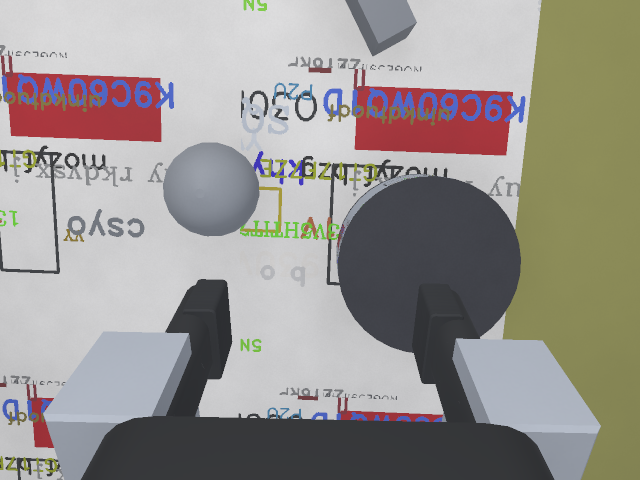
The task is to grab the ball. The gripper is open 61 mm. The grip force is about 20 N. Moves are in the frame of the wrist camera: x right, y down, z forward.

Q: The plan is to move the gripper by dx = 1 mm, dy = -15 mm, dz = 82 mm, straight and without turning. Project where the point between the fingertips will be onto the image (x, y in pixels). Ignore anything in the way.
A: (323, 259)

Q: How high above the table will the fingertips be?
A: 15 mm

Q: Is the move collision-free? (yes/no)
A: no

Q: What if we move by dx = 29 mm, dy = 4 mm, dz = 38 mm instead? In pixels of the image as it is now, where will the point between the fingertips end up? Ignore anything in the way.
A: (391, 309)

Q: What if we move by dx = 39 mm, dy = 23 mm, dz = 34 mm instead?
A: (418, 358)

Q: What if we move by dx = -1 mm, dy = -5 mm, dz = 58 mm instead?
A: (320, 283)

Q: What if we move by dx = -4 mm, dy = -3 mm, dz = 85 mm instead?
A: (314, 282)
